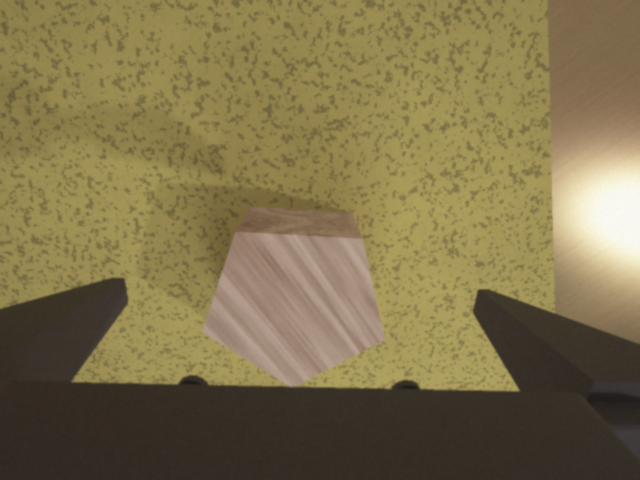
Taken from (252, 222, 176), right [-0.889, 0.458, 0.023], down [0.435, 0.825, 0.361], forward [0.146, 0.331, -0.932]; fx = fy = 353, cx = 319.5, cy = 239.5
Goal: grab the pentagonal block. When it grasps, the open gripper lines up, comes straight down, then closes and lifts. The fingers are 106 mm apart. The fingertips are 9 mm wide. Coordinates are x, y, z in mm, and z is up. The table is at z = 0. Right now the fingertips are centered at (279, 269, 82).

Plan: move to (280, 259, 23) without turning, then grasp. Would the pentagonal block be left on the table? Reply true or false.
true
